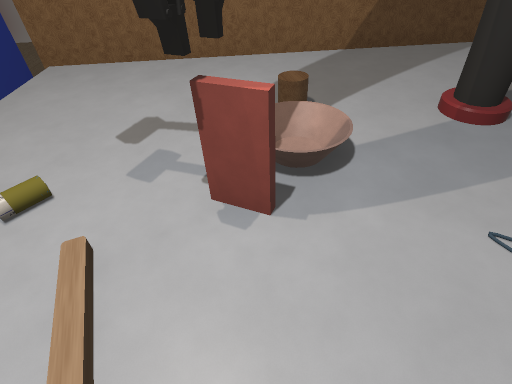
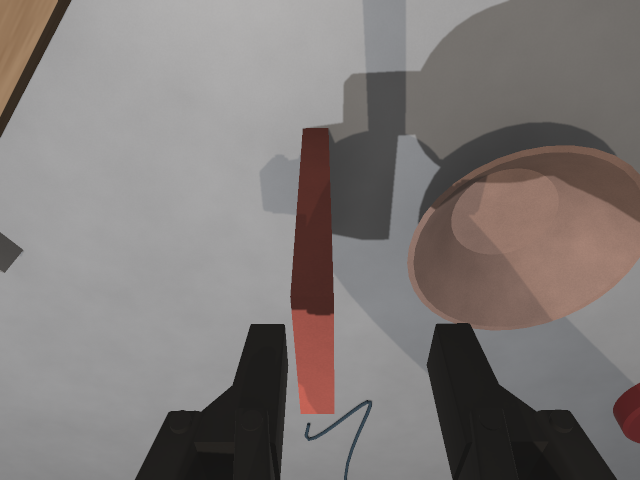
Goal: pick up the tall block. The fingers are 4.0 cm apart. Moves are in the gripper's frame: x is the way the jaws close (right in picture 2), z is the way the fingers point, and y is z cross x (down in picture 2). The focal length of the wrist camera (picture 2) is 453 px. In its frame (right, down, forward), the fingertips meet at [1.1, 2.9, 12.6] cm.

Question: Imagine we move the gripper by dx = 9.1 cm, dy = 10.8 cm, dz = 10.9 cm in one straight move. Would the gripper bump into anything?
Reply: Yes

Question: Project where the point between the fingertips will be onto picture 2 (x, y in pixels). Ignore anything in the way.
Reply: [487, 316]

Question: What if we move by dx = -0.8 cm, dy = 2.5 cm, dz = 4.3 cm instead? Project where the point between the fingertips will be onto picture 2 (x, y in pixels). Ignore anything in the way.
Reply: [327, 298]

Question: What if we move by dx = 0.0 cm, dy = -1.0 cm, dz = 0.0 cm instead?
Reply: [360, 322]

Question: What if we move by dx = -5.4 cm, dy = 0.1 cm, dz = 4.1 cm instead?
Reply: [196, 253]

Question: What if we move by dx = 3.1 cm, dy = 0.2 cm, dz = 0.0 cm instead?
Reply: [469, 349]

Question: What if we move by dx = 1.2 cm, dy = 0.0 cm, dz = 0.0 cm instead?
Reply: [402, 345]

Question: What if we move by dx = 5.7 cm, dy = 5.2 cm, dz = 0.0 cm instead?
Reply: [514, 442]

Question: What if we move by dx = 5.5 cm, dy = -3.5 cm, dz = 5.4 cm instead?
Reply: [523, 141]

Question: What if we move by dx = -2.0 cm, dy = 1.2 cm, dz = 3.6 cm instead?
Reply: [293, 286]
